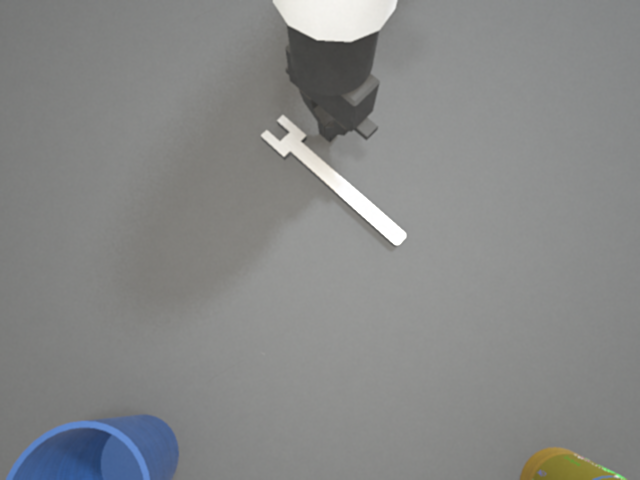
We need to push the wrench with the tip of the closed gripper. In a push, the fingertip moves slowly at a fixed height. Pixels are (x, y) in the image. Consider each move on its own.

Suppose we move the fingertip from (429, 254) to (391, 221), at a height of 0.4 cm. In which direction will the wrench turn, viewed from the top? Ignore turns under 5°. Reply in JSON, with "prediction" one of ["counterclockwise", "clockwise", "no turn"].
{"prediction": "no turn"}

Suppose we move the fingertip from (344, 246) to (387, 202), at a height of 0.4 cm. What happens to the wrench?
It slides, and turns counterclockwise by about 20° (seen from above).

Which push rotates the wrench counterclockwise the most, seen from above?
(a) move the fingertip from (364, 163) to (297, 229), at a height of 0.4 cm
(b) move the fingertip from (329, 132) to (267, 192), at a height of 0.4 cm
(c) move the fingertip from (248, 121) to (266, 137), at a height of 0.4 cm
(b)

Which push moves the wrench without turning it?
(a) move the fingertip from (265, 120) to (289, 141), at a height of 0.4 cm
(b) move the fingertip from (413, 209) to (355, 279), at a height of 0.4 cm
(a)
